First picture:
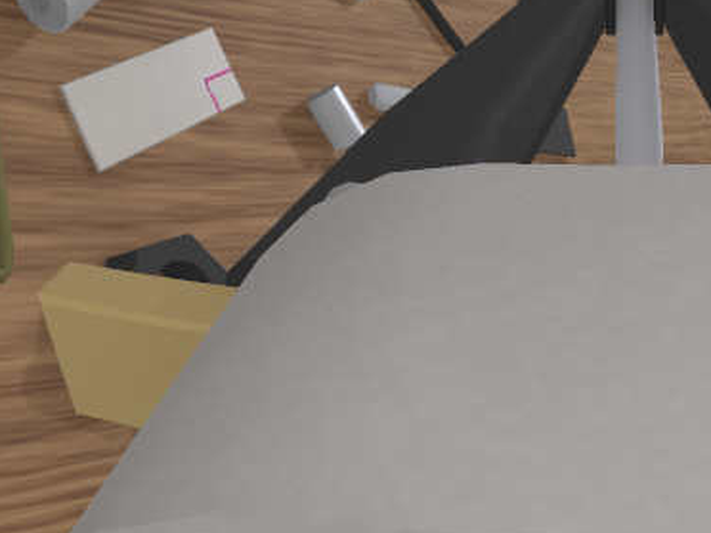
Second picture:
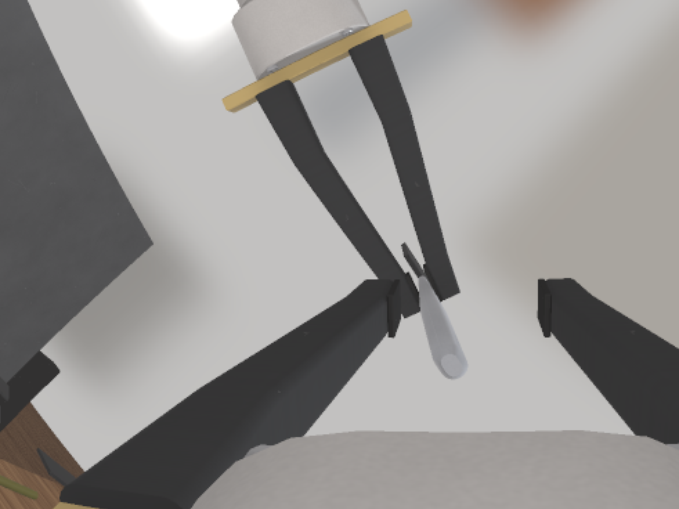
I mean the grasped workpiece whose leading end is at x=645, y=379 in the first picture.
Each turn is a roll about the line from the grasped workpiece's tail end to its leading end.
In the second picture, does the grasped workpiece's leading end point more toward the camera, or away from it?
toward
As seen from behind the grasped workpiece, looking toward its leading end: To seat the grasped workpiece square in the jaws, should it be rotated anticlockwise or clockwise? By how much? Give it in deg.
anticlockwise, 7°
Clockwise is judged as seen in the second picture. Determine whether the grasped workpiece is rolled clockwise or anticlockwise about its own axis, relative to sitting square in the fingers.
anticlockwise
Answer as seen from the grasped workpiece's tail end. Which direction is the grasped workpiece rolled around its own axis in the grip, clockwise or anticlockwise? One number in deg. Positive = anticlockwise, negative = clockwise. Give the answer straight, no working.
-7
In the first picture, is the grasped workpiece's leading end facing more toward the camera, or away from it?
away
